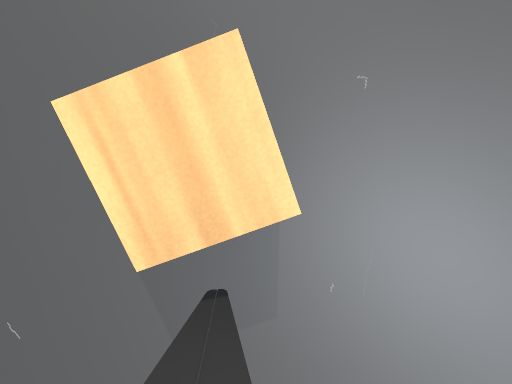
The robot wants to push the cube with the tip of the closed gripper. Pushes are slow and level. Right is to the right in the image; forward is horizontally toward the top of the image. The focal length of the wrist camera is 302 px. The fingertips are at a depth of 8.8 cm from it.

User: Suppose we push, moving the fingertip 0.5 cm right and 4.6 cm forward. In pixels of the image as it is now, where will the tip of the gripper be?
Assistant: [232, 133]

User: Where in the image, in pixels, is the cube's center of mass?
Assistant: [197, 151]

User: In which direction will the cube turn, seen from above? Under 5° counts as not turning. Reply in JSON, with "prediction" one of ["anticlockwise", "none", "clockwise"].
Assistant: {"prediction": "anticlockwise"}
